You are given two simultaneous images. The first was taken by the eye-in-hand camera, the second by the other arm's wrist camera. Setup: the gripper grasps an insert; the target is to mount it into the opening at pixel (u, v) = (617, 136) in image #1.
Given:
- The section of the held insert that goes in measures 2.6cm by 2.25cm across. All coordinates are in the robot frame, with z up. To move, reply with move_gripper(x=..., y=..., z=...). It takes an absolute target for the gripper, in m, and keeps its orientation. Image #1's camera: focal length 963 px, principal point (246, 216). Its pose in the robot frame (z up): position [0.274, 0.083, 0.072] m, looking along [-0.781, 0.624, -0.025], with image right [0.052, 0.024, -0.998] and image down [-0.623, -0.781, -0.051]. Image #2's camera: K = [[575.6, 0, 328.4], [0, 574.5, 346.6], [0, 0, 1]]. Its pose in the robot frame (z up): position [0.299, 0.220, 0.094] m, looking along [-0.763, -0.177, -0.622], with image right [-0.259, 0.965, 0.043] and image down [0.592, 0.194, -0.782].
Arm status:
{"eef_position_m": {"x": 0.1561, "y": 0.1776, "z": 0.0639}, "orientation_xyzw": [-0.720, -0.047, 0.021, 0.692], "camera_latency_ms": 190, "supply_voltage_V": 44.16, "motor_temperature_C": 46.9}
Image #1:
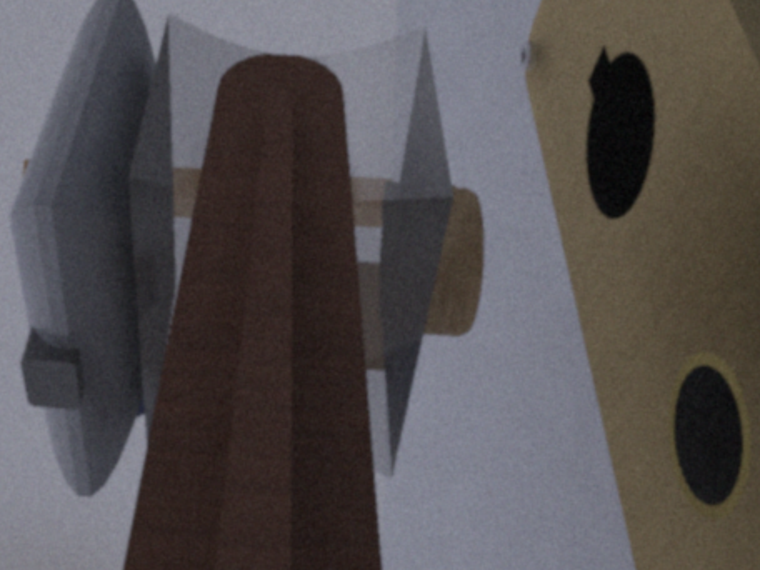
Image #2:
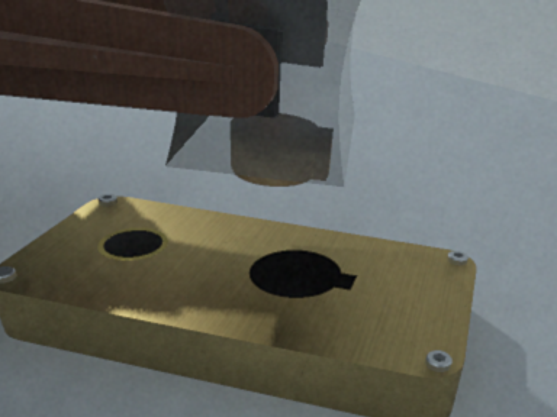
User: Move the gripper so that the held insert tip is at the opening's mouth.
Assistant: move_gripper(x=0.1729, y=0.1893, z=0.0445)

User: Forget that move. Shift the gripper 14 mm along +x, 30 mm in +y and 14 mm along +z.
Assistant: move_gripper(x=0.1701, y=0.2076, z=0.0779)
